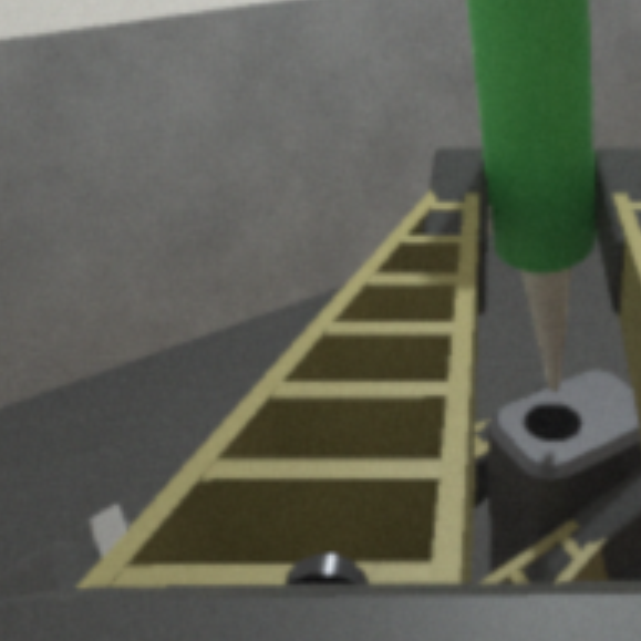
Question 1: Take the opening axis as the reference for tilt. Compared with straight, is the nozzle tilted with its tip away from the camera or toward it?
It's tilted with its tip away from the camera.
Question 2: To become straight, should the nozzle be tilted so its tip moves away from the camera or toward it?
It should be tilted so its tip moves toward the camera.
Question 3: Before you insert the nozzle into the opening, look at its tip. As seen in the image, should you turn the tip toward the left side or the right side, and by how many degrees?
The left side, 4 degrees
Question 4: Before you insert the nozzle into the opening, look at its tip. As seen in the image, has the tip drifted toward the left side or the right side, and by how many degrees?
The right side, 4 degrees
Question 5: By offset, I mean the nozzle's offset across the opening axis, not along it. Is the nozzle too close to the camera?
Yes.
